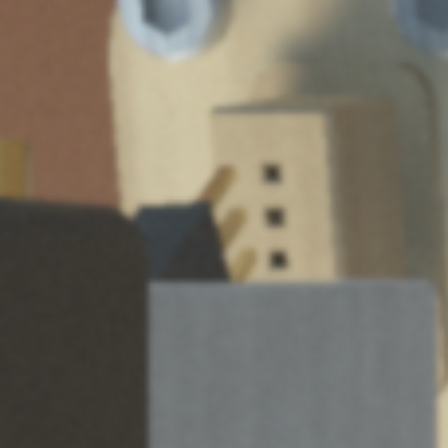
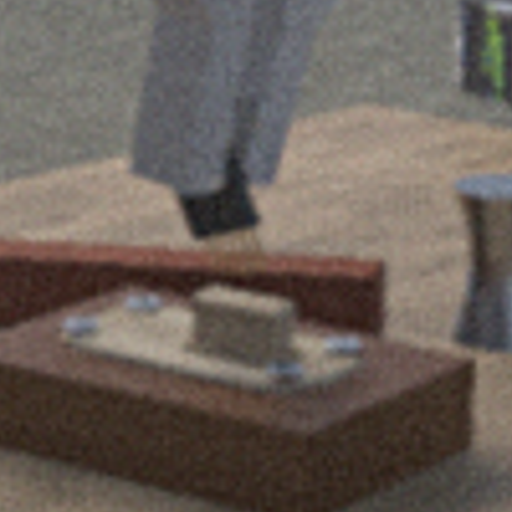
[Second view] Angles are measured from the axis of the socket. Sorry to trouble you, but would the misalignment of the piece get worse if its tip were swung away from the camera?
No

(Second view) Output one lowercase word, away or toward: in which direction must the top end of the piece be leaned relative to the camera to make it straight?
toward

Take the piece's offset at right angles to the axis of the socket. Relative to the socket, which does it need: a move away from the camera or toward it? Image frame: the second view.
away

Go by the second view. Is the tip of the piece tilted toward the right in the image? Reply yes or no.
yes

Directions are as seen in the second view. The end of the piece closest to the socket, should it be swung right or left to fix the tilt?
It should be swung left.
